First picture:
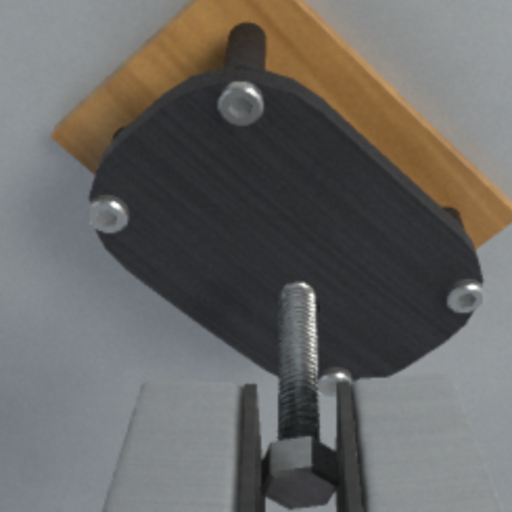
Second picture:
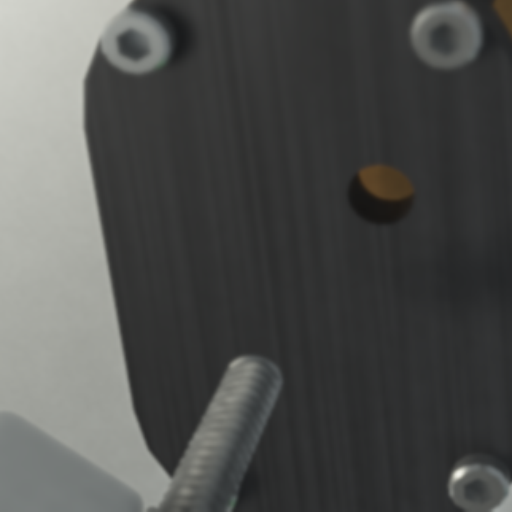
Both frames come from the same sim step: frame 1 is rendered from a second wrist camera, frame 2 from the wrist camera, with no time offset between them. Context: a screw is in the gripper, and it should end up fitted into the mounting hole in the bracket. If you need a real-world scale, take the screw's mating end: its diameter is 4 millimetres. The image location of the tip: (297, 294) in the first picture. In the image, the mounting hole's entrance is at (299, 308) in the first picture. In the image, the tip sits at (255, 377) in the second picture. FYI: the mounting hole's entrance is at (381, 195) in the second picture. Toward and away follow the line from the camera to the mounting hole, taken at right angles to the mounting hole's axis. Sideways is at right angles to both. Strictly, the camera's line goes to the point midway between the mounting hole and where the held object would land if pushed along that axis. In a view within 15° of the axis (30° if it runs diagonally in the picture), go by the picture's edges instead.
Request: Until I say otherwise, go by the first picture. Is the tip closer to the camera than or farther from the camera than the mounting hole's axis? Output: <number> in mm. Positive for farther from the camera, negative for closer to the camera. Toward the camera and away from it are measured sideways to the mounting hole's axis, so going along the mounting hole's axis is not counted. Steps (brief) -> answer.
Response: The first picture: tip at (297, 294), mounting hole at (299, 308)
The second picture: tip at (255, 377), mounting hole at (381, 195)
Let g be the gap along the axis, d the offset away from the first picture's camera, and s the offset to the right in the first picture
s ≈ -0.2 mm
In the first picture it looks -1.5 mm out along the axis: 0.68 g + 0.73 d = -1.5
In the second picture it looks 14.4 mm out along the axis: 0.55 g - 0.8 d - 0.26 s = 14.4
Solving: g = 9.8 mm, d = -11.2 mm
Answer: -11.2
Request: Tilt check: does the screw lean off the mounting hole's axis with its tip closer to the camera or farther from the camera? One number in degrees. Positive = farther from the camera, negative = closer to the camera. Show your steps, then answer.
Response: Tip at (297, 294)
20 mm back along its center line: (298, 431)
If it were straight, that would be at (300, 431)
The difference has a component of 0.5 px closer to the camera
At about 6.41 px/mm, that's 0.5 / 6.41 = 0.1 mm
Its back end leans asin(0.1 / 20) = 0° that way
Answer: 0
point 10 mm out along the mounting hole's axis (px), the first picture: (300, 363)
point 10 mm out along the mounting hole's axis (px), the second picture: (348, 273)
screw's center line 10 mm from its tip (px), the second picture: (202, 488)
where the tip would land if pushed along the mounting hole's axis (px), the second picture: (296, 291)
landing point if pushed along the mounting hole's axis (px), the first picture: (296, 241)
